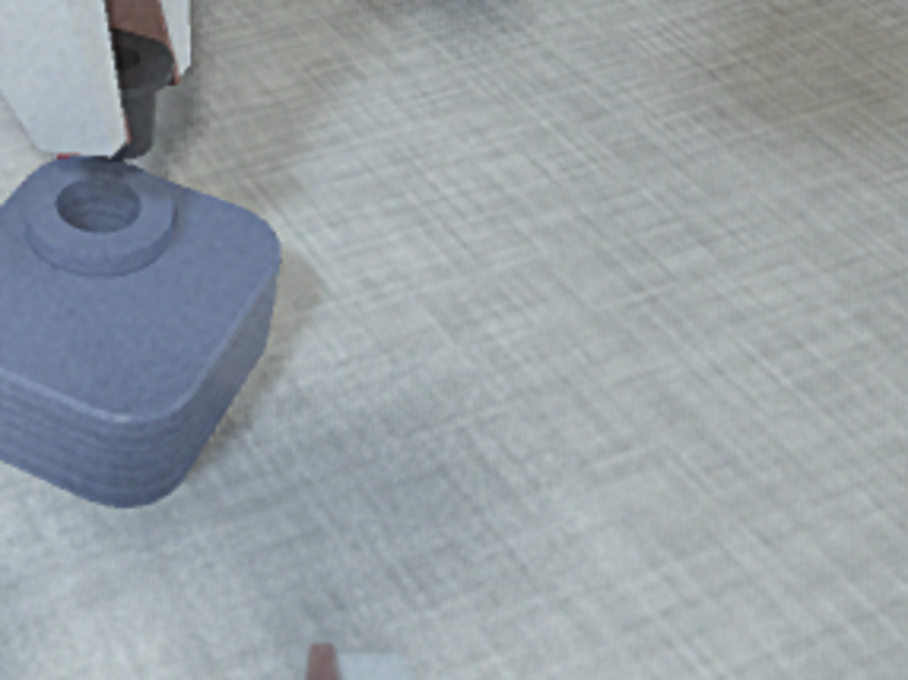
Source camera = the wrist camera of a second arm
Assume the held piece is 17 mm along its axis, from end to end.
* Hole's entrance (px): (98,205)
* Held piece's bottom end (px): (114,137)
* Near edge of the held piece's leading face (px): (113,161)
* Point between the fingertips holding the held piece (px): (117,111)
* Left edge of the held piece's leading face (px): (73,136)
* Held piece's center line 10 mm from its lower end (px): (115,92)
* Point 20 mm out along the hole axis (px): (102,119)
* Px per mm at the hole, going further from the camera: 3.5
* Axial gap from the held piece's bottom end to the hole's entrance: 12 mm
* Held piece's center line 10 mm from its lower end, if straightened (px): (116,93)
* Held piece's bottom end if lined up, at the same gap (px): (101,155)

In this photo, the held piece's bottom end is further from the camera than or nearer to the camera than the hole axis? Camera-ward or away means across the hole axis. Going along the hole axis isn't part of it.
Further

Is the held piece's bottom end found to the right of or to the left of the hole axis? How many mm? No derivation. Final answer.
Right, 2 mm

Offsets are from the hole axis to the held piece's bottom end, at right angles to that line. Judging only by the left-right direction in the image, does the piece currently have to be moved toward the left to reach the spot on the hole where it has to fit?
Yes
